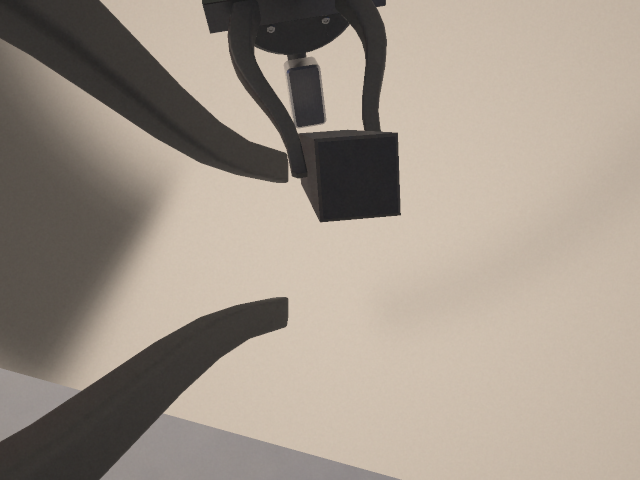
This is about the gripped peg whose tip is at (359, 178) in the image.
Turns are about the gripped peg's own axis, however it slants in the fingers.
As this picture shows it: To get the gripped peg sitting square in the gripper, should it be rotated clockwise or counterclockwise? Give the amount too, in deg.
Counterclockwise, 5°

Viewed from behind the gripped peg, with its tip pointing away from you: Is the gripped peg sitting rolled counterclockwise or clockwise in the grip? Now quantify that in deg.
Counterclockwise, 5°

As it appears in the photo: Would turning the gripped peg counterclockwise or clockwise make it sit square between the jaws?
Counterclockwise

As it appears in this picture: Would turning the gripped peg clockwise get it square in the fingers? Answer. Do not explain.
No
